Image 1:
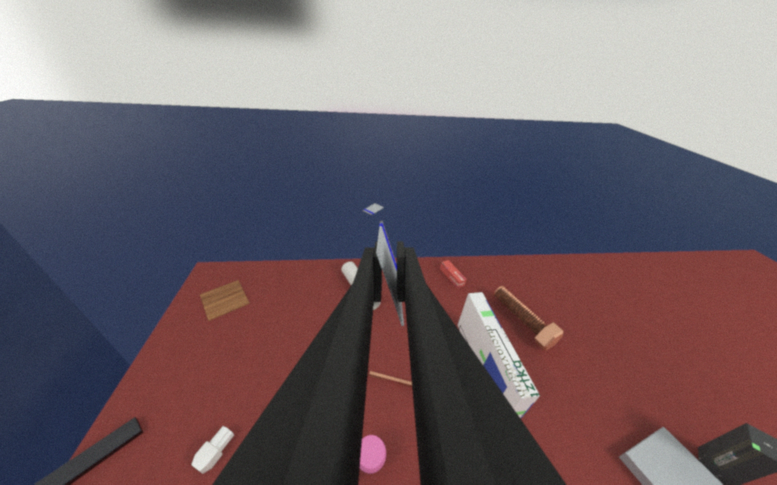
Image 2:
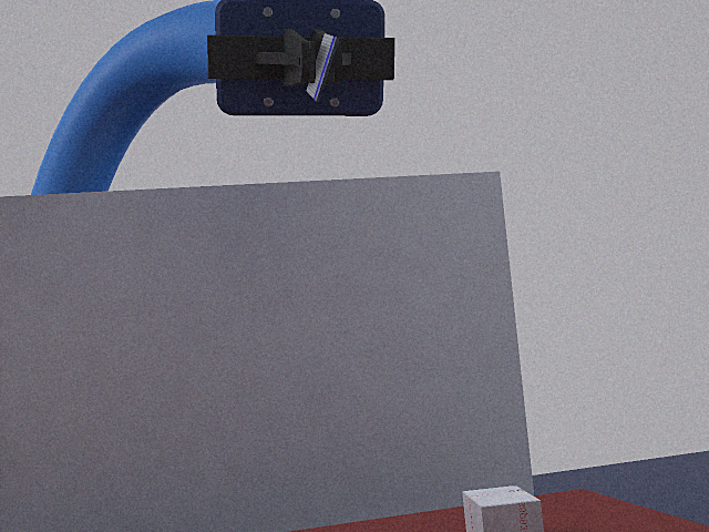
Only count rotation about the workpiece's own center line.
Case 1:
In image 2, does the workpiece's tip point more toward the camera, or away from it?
toward
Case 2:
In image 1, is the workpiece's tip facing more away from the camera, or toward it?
away
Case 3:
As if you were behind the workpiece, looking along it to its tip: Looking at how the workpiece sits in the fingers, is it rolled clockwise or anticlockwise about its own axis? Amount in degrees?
anticlockwise, 18 degrees
